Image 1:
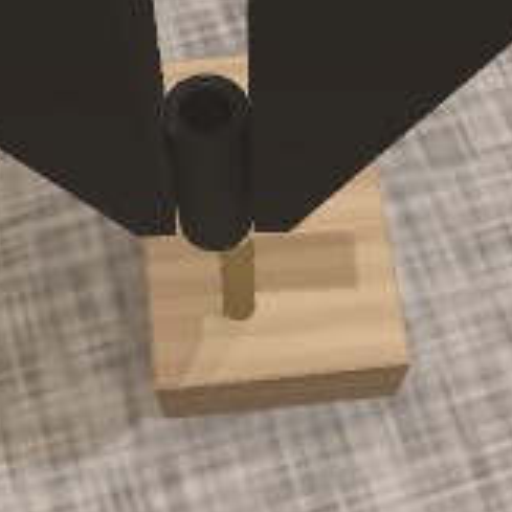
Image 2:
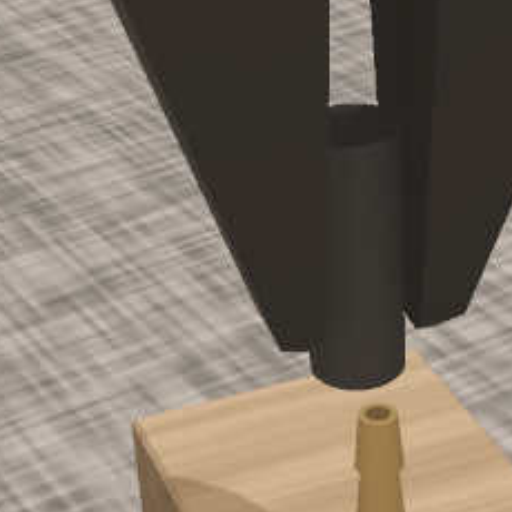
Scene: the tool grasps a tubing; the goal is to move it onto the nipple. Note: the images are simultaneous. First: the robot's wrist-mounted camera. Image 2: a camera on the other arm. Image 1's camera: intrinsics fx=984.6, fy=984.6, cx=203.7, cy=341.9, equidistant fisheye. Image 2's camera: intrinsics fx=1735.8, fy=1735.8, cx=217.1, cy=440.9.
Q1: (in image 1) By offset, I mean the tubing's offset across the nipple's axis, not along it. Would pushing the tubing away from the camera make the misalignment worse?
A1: No
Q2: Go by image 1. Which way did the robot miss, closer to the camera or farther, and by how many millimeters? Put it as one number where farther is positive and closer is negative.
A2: -1.3 mm
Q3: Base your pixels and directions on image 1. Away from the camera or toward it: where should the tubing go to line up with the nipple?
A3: Away from it
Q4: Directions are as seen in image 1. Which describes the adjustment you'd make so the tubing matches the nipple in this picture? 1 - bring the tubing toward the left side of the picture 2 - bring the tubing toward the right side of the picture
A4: 2
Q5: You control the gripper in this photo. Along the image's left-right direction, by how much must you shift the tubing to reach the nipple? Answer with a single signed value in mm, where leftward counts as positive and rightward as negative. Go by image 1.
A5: -2.4 mm
